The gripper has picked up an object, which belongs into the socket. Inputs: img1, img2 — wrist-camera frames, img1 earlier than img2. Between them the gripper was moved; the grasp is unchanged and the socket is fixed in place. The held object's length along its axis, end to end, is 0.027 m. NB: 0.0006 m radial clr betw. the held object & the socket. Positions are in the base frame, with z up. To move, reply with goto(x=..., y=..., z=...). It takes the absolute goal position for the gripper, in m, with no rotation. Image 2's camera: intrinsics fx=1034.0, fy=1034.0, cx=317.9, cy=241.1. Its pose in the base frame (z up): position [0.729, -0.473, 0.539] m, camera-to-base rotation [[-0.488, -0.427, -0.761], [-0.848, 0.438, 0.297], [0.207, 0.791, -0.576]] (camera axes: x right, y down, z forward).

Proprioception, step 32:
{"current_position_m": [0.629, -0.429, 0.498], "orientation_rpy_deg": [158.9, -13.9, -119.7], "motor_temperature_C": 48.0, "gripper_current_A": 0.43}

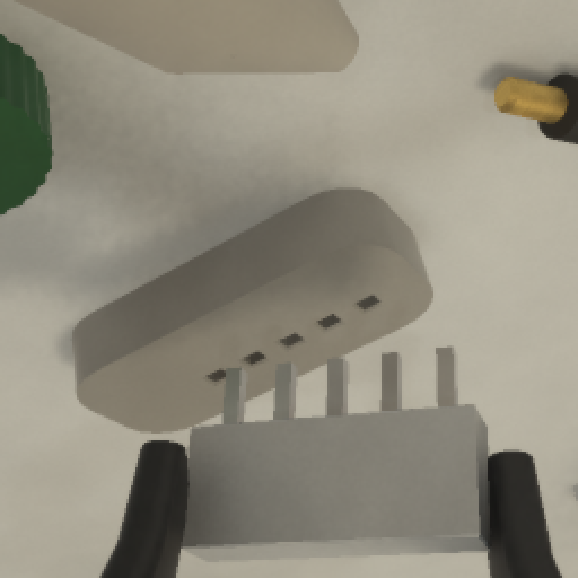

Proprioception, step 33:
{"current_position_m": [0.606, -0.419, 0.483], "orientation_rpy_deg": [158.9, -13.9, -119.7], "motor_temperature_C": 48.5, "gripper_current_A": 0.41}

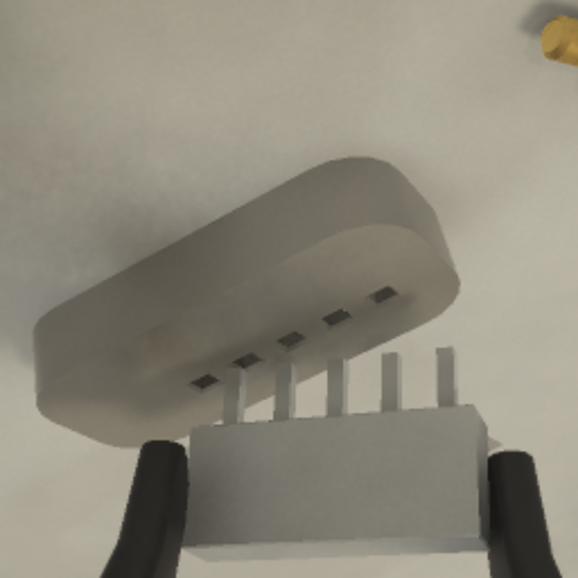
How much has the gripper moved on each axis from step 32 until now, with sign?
[-0.023, 0.010, -0.015]
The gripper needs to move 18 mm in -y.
goto(x=0.606, y=-0.437, z=0.483)
